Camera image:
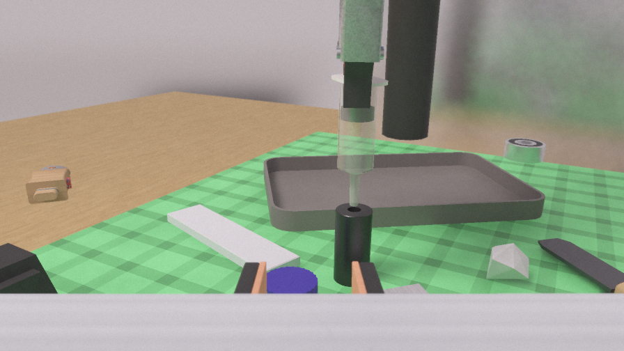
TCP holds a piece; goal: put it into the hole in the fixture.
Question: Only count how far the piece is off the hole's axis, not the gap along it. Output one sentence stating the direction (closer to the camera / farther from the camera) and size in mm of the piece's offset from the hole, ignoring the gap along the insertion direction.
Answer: The piece is 12 mm closer to the camera.
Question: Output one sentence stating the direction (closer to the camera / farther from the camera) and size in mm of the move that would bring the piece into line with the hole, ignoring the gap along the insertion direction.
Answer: Move it 12 mm farther from the camera.
